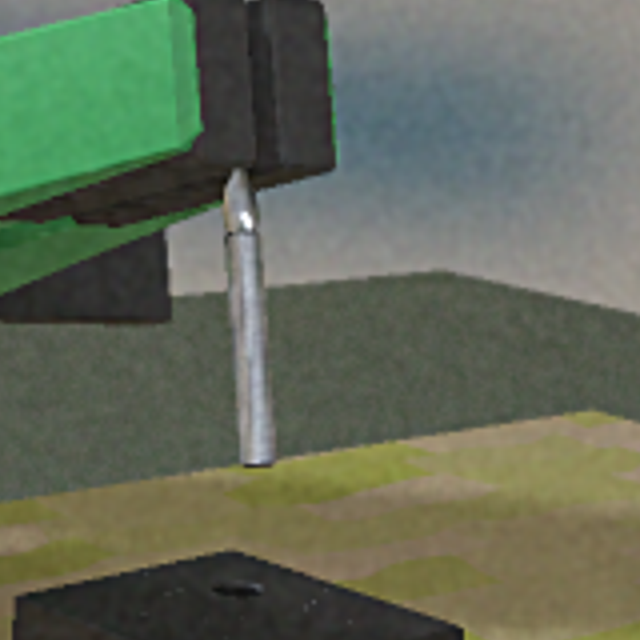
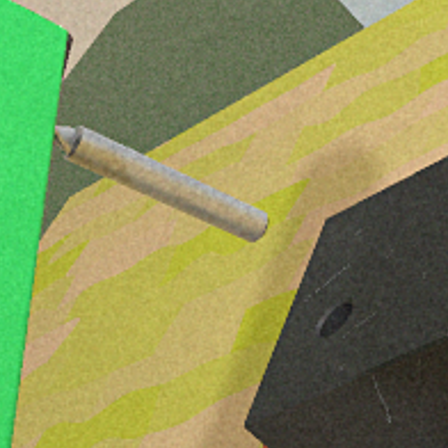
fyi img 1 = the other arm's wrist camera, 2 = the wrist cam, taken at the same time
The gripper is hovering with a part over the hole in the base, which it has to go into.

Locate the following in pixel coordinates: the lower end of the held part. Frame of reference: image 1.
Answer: (259, 467)
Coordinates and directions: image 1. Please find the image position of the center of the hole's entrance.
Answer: (237, 588)
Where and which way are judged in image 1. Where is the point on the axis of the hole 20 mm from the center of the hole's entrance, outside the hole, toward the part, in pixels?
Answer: (246, 396)
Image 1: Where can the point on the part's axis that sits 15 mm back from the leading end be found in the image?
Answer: (248, 316)
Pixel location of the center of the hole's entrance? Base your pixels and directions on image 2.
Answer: (334, 317)
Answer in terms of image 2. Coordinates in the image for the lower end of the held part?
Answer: (260, 228)
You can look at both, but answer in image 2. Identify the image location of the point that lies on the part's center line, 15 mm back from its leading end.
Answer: (142, 174)
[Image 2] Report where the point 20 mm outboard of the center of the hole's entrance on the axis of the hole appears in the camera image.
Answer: (210, 201)
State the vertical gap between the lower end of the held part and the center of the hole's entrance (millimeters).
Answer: 13
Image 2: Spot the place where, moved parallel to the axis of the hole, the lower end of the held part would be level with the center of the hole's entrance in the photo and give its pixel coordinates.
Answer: (339, 303)
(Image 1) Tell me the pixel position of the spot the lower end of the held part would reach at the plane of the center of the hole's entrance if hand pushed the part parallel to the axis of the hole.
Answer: (253, 594)
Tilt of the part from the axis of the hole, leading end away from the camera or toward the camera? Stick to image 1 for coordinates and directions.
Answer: Toward
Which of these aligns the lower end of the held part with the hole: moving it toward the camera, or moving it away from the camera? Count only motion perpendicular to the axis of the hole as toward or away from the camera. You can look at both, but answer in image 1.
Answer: Away
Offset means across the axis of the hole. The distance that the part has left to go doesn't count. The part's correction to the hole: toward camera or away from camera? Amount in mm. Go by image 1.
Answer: Away from camera, 2 mm.
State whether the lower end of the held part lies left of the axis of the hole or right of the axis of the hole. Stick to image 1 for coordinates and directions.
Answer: Right
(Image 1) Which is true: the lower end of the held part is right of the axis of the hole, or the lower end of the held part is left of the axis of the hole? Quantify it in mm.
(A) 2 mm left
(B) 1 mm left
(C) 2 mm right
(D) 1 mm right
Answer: C
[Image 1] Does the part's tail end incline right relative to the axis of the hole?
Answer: No
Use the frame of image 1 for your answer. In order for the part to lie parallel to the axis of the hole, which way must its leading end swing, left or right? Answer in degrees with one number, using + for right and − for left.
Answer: -7
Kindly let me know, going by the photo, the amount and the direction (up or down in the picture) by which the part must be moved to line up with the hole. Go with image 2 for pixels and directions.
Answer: Down, 2 mm
